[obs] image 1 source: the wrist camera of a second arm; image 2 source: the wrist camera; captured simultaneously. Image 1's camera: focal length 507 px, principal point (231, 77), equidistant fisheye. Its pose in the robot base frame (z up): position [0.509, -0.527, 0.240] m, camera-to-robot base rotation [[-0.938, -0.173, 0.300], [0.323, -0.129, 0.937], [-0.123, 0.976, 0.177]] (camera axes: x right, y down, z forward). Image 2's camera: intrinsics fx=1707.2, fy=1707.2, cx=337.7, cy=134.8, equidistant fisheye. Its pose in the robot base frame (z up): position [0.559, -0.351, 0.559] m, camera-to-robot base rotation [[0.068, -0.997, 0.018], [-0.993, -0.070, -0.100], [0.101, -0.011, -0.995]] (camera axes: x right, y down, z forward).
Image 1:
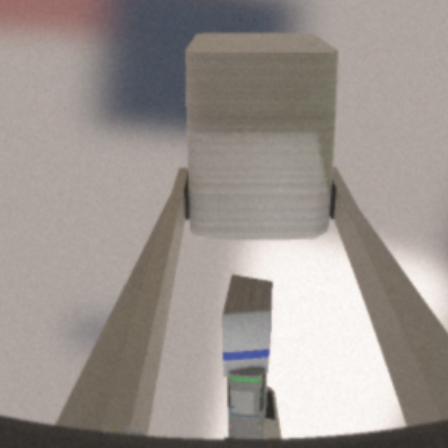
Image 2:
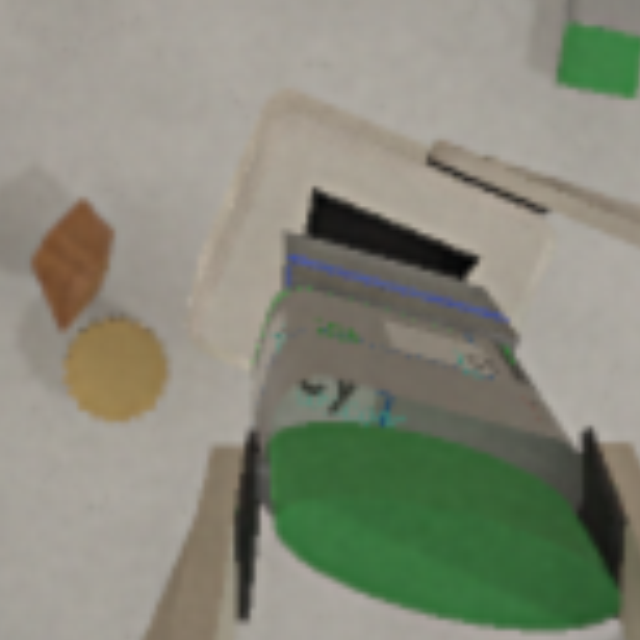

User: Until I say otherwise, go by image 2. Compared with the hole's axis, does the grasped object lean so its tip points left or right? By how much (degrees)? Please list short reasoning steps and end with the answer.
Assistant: Tip at (366, 316)
50 mm back along its center line: (403, 426)
If it were straight, that would be at (397, 419)
The difference has a component of 6.5 px right
At about 10.07 px/mm, that's 6.5 / 10.07 = 0.6 mm
Its rear end leans asin(0.6 / 50) = 1° that way, so its tip points left
Final answer: 1° left
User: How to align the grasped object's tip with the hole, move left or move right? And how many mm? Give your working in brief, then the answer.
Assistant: Tip at (366, 316), hole at (375, 274)
Gap along the axis ≈ 36.3 mm
Pushed straight in, it lands at (351, 266)
Its miss has a component of 24.3 px left
Scale that way ≈ 6.72 px/mm
Offset = 24.3 / 6.72 = 3.6 mm
Final answer: 3.6 mm right
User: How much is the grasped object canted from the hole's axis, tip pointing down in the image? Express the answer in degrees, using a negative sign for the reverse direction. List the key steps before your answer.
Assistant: Tip at (366, 316)
50 mm back along its center line: (403, 426)
If it were straight, that would be at (397, 419)
The difference has a component of 7.2 px down in the image
At about 9.7 px/mm, that's 7.2 / 9.7 = 0.7 mm
Its rear end leans asin(0.7 / 50) = 1° that way, so its tip points up in the image
Final answer: -1
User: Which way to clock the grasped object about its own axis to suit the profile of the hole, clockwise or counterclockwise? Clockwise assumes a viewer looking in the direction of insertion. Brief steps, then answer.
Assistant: Across its tip, its midline runs from (273, 290) to (457, 342)
Matched to the hole, that would run from (277, 280) to (453, 351)
So it's rolled about 6° counterclockwise
Final answer: Clockwise
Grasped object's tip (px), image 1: (249, 293)
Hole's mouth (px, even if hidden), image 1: (250, 207)
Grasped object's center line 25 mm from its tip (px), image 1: (248, 346)
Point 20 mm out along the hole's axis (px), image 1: (249, 260)
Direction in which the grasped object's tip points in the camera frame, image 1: [-0.01, -0.99, -0.17]
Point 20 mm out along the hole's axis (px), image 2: (385, 300)
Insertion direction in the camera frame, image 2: [-0.05, -0.10, 0.99]
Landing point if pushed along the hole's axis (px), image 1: (250, 202)
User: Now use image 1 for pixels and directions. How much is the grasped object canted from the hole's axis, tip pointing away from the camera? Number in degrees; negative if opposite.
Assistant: 1
